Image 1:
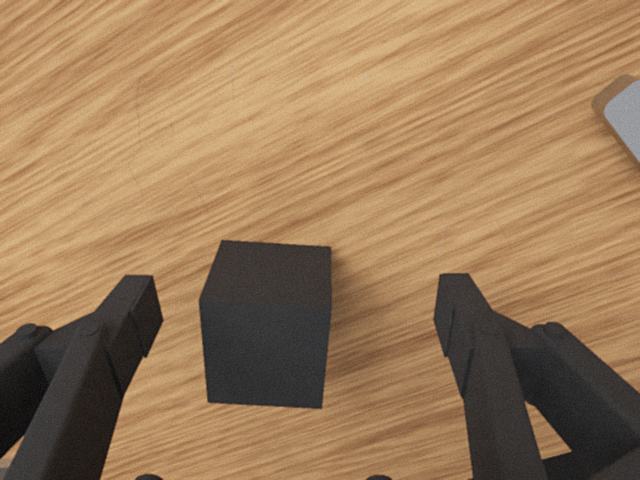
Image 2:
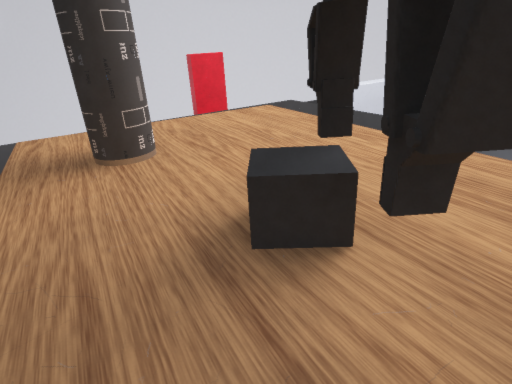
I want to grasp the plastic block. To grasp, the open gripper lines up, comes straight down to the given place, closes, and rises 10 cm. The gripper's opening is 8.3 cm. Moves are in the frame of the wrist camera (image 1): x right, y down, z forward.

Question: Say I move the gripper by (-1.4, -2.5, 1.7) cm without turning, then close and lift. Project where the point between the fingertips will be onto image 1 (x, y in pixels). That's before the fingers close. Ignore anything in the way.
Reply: (256, 215)

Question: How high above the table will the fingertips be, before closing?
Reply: 1.0 cm

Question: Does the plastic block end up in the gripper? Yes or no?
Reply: No
